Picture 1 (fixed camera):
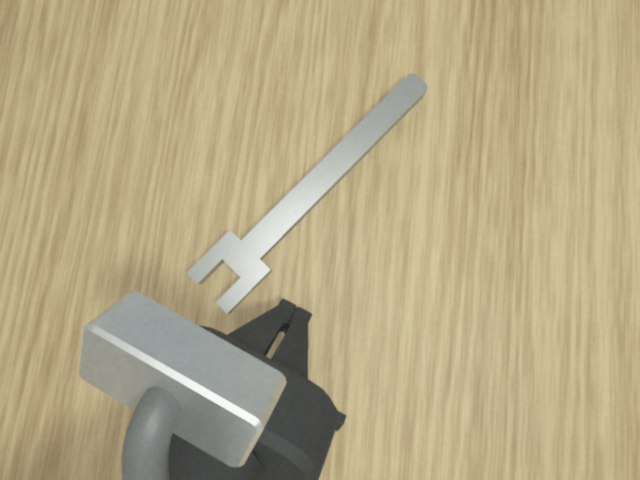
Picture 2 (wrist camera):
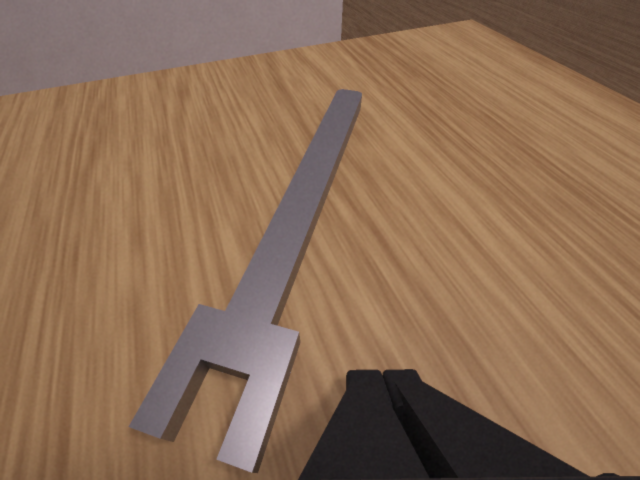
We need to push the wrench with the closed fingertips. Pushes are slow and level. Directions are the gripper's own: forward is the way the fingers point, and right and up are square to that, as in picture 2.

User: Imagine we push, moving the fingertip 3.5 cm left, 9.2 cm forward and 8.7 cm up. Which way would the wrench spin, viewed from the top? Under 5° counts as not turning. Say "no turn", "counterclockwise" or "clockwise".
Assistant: counterclockwise

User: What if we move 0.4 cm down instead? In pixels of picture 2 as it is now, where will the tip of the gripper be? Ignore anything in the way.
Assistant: (381, 396)
